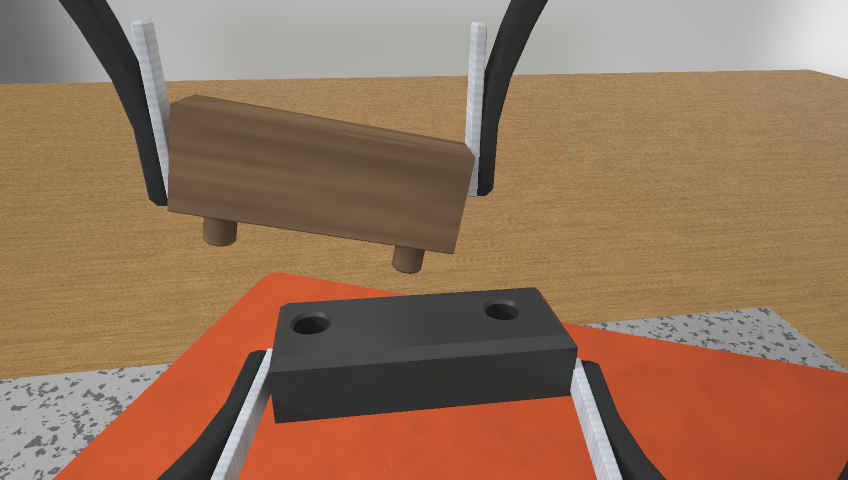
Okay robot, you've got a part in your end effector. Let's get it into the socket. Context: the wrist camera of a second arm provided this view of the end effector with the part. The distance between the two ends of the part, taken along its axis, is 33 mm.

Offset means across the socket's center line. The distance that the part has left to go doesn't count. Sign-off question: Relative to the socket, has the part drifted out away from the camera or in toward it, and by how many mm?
Out away from the camera, 13.4 mm

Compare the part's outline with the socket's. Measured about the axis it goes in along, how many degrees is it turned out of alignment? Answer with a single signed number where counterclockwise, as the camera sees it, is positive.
-5 degrees

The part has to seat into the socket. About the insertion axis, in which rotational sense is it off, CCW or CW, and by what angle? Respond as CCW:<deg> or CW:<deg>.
CW:5

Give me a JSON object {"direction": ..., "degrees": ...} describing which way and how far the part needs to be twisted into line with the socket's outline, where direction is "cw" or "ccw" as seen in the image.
{"direction": "ccw", "degrees": 5}

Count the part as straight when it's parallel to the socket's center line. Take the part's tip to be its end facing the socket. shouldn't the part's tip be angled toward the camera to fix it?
no

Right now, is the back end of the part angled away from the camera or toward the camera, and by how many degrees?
Away from the camera, 2 degrees

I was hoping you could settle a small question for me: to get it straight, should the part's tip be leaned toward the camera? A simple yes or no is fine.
No

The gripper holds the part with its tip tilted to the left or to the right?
The tip is tilted to the left.

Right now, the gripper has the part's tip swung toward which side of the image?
Left

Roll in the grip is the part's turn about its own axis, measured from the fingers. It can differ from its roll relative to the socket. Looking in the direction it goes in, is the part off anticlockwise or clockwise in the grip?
clockwise

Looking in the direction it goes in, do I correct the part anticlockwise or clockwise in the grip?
anticlockwise

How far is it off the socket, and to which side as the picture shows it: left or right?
22.2 mm to the left
